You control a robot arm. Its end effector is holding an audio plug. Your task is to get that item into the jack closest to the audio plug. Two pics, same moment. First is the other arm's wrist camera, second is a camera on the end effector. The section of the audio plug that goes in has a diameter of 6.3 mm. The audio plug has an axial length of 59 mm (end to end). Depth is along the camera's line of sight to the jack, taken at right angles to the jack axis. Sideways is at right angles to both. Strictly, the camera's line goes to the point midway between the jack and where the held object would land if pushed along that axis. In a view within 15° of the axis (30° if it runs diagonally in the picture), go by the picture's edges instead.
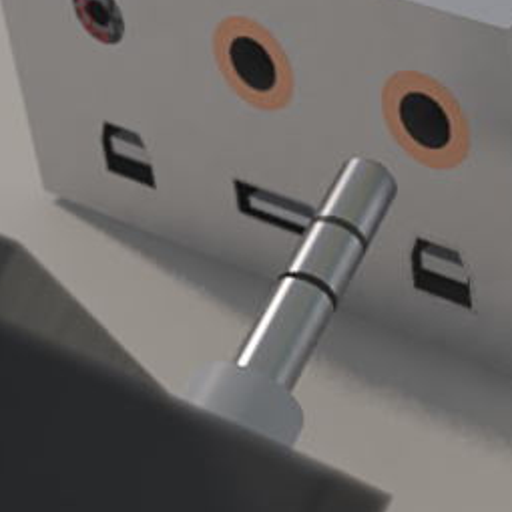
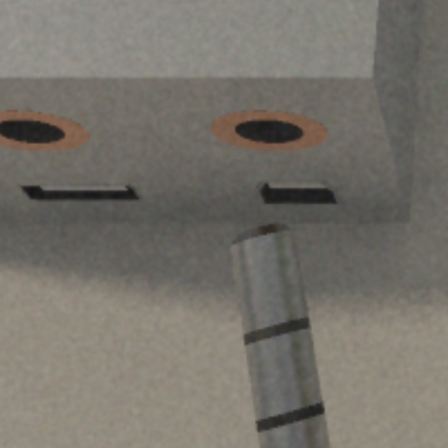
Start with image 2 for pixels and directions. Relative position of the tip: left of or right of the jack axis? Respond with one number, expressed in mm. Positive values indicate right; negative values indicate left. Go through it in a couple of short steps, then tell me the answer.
Tip at (260, 228), jack at (269, 131)
Gap along the axis ≈ 9.1 mm
Pushed straight in, it lands at (271, 136)
Its miss has a component of 3.0 px right
Scale that way ≈ 9.89 px/mm
Offset = 3.0 / 9.89 = 0.3 mm
=> 0.3
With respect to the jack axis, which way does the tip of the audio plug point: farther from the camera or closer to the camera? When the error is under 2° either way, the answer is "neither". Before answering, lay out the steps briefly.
If it were straight, the audio plug would be seen about 74° from end-on
It's seen about 84° from end-on
Its back end leans 84 - 74 = 10° farther from the camera, so its tip points closer to the camera
=> Closer
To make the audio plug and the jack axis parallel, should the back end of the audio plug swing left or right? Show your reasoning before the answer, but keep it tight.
Tip at (260, 228)
10 mm back along its center line: (278, 337)
If it were straight, that would be at (247, 338)
The difference has a component of 30.1 px right
At about 10.62 px/mm, that's 30.1 / 10.62 = 2.8 mm
Its back end leans asin(2.8 / 10) = 16° that way, so its tip points left
=> Left
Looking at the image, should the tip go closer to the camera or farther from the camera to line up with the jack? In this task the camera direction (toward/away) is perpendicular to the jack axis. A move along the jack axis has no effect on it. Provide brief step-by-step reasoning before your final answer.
Image 2: tip at (260, 228), jack at (269, 131)
Image 1: tip at (372, 174), jack at (425, 120)
Let g be the gap along the axis, d the offset away from image 2's camera, and s the offset to the right in image 2
s ≈ 0.3 mm
In image 2 it looks 9.2 mm out along the axis: 0.95 g + 0.33 d = 9.2
In image 1 it looks 1.2 mm across the axis (down is positive): 0.59 d + 0.81 s = 1.2
Solving: g = 9.1 mm, d = 1.6 mm
=> Closer
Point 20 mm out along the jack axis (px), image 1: (301, 213)
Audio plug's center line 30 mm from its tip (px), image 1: (248, 401)
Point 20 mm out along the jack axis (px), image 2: (243, 343)
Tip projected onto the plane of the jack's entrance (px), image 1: (426, 133)
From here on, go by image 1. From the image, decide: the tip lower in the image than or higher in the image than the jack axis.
Lower
